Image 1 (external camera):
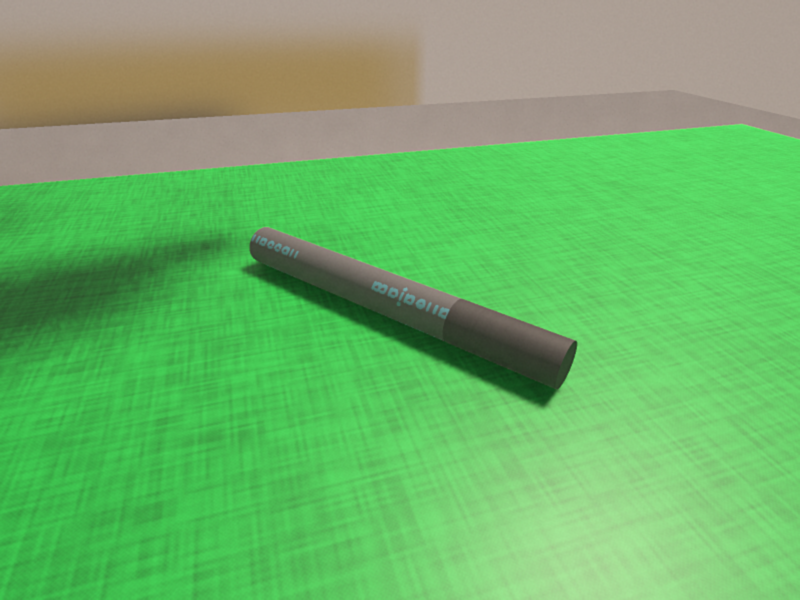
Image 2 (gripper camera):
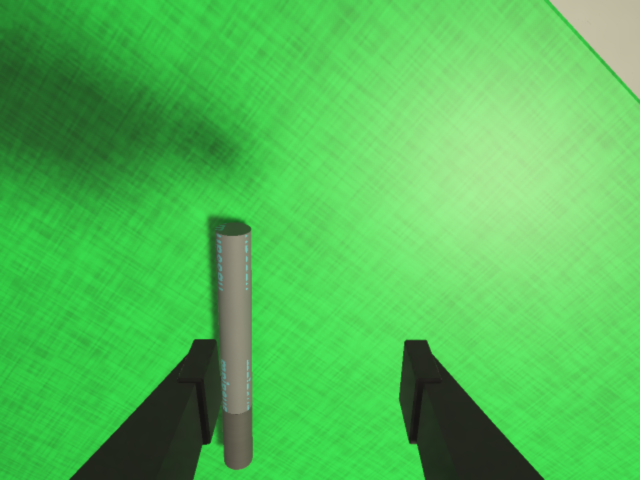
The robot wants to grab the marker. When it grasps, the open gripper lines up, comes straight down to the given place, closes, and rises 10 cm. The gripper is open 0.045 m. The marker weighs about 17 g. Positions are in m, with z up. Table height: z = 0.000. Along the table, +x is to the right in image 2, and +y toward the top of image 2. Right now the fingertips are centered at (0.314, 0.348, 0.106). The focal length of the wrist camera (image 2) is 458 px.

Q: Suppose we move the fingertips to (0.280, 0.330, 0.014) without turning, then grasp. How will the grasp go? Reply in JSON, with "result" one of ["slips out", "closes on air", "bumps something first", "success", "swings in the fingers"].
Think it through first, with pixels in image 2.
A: Open fingertips: (187, 269) and (288, 269)
Their height above the table: 0.014 m
Way in: clear.
The fingers overlap it by 0.002 m from their tips.
They meet a corner or a slope.
That's too steep for friction to hold.
Answer: {"result": "slips out"}

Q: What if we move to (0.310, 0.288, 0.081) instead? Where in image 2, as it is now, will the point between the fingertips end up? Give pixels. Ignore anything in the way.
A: (301, 460)

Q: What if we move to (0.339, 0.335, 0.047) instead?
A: (379, 297)

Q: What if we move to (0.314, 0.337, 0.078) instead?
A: (312, 340)
